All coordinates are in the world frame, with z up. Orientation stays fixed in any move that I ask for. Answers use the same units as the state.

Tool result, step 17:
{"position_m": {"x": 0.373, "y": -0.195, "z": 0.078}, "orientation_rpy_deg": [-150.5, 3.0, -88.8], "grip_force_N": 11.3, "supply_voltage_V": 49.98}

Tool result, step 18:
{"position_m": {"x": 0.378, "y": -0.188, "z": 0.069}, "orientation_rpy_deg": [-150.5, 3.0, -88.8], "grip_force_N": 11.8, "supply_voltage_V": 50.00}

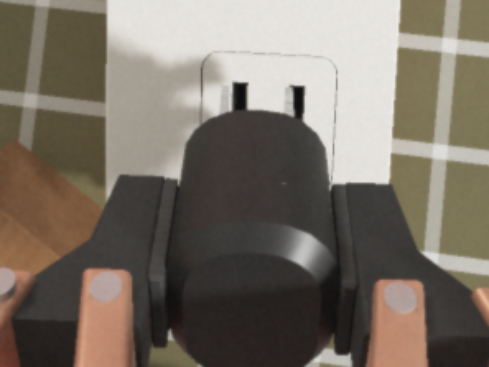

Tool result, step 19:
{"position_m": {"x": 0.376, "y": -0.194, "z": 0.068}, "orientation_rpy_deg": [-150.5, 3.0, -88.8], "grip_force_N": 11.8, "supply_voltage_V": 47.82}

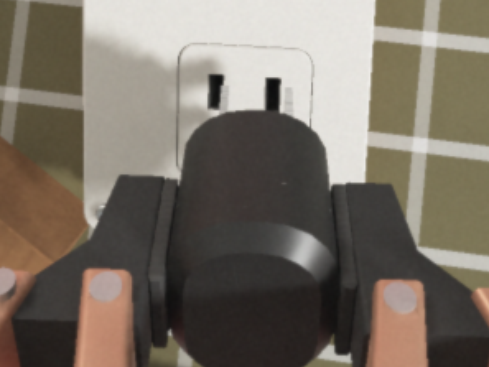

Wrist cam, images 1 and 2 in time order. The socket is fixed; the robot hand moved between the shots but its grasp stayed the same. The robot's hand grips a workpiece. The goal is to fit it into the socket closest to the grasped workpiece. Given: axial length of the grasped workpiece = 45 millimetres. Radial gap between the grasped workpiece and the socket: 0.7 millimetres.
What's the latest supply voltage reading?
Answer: 47.82 V
